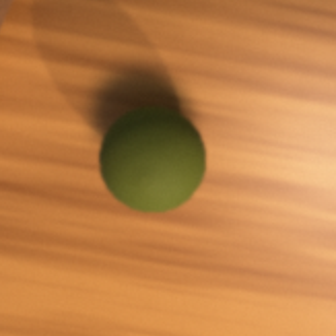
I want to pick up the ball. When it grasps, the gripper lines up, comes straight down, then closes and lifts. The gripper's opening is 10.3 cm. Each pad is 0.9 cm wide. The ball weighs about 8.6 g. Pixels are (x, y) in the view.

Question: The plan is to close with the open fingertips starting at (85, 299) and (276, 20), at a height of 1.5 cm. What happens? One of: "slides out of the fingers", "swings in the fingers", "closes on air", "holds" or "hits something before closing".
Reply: holds
